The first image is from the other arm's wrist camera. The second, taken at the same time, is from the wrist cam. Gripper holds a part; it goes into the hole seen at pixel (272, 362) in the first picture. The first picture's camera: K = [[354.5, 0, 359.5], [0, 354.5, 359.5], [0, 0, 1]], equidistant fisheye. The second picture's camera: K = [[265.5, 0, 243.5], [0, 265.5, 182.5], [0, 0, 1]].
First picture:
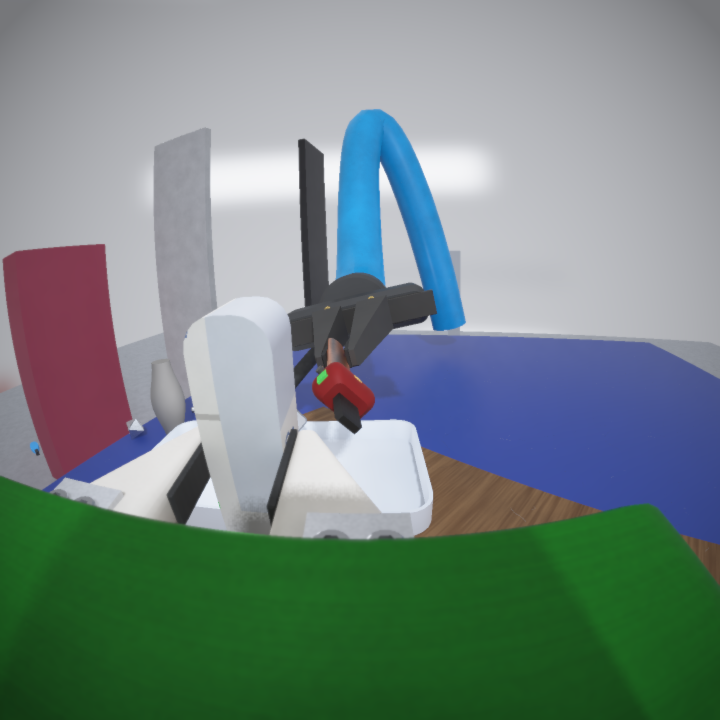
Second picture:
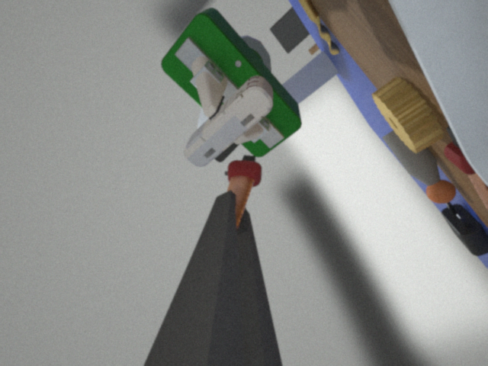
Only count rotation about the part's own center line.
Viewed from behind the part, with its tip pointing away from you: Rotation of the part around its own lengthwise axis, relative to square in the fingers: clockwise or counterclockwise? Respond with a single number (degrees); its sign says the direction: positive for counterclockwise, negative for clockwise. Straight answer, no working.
-31
